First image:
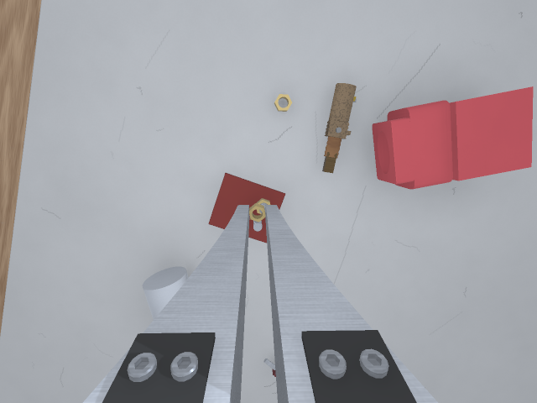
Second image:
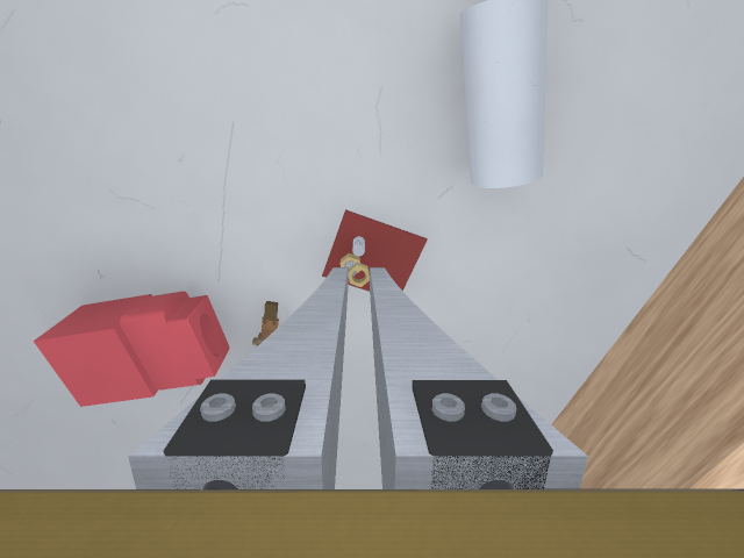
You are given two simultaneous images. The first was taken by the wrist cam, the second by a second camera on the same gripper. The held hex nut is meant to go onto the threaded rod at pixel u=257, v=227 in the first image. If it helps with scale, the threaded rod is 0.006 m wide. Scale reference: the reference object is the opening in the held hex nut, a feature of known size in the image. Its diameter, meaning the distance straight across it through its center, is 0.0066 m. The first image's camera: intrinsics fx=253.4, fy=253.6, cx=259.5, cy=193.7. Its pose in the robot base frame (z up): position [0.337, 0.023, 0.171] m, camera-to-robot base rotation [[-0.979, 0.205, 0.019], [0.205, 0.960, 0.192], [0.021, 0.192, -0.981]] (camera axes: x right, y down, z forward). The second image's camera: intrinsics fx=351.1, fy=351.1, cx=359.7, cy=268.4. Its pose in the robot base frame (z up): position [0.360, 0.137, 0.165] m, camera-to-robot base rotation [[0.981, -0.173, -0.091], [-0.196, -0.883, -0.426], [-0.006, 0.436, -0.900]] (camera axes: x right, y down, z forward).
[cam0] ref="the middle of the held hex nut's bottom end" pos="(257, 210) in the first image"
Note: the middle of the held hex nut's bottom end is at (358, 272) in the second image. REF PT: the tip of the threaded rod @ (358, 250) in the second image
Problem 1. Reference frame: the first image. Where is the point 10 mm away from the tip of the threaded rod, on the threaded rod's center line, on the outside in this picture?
(257, 232)

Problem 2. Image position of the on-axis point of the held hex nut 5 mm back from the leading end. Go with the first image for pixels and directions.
(257, 214)

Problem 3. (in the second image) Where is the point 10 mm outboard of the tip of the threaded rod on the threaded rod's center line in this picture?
(358, 259)

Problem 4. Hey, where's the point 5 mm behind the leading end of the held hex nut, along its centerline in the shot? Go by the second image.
(358, 276)

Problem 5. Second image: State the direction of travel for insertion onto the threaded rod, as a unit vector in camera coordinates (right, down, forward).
[0.01, -0.44, 0.90]

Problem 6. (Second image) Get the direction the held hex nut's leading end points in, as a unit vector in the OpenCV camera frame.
[0.00, -0.30, 0.95]

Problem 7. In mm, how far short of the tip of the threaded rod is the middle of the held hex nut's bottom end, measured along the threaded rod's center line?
0.8 mm

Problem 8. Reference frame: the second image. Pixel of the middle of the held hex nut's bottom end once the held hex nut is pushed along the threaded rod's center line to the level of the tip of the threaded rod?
(358, 272)

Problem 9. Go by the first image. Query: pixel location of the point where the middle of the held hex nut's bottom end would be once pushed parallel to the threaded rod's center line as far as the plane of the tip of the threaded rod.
(257, 210)

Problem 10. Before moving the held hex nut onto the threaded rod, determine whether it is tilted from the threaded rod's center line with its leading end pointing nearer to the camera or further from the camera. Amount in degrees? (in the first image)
8° nearer

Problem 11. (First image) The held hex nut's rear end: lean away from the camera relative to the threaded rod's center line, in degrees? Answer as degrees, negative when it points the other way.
+8

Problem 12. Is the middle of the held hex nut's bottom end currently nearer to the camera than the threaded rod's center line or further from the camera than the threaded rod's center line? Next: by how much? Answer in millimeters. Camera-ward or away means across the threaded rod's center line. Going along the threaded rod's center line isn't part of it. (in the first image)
11.1 mm nearer

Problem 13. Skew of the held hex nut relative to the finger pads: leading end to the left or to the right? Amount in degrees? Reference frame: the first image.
Hard to tell from this view: somewhere between 11° left and 19° right. I'd look again from closer, or from another side.
